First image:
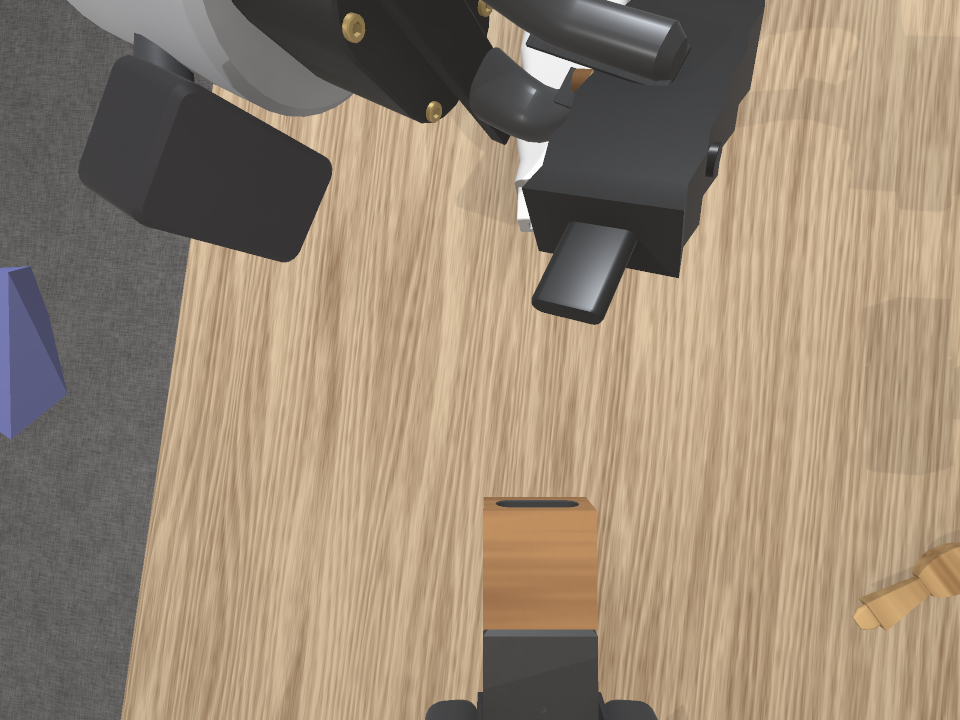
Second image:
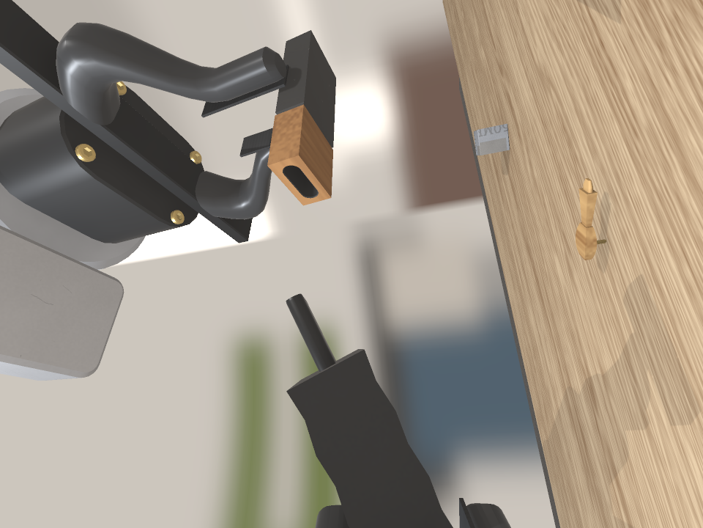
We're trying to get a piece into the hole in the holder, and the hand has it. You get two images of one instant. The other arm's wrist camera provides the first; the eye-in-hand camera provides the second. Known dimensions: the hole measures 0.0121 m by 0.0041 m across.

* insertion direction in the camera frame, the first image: [0.00, 1.00, -0.04]
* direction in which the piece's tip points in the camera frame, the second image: [-0.46, -0.87, 0.18]
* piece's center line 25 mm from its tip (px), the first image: (620, 191)
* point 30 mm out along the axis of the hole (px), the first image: (536, 304)
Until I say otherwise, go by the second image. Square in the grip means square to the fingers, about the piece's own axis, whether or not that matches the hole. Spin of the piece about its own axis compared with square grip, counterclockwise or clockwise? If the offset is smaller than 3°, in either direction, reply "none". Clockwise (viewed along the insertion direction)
clockwise
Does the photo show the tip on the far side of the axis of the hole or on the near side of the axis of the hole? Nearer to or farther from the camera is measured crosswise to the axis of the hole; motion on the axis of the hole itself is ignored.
far side
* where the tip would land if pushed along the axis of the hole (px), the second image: (304, 194)
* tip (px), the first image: (565, 311)
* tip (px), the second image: (295, 299)
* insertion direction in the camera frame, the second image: [0.00, -0.88, 0.48]
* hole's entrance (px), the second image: (301, 182)
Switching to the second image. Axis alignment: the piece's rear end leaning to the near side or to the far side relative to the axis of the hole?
far side
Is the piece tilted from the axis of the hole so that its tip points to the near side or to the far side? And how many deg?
near side, 12°
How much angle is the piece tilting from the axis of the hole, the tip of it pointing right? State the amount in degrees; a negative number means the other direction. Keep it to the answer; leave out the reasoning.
-30
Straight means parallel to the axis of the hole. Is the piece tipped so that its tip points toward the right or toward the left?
Its tip points toward the left.
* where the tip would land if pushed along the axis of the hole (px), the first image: (566, 505)
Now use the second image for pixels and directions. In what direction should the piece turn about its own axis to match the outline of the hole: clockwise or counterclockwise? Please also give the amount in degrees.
counterclockwise, 21°
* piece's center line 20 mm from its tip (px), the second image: (337, 386)
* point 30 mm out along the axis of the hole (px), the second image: (290, 297)
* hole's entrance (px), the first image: (537, 503)
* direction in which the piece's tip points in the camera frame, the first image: [-0.42, 0.83, -0.35]
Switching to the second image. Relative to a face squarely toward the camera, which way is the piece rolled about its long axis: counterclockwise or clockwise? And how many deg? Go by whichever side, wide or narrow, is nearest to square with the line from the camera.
counterclockwise, 3°
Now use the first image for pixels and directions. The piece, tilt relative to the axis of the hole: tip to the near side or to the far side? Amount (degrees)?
near side, 24°
